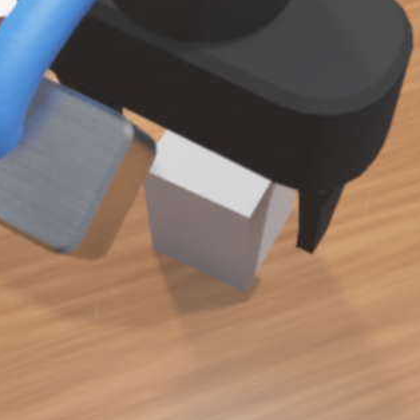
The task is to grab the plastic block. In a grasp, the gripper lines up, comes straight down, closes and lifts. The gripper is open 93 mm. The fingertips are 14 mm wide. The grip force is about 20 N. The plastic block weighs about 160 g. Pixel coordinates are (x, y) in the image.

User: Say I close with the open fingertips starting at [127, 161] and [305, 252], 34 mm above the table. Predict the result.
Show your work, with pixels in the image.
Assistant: Way in: clear.
The fingers overlap it by 36 mm from their tips.
Width at the pads: 49 mm
Once gripped, the pads press on it head-on.
Weight: about 160 g
Center of mass: [223, 190], 8 mm horizontally from the middle of where it's gripped
The pads can hold that.
Answer: It's held firmly, and lifts cleanly.
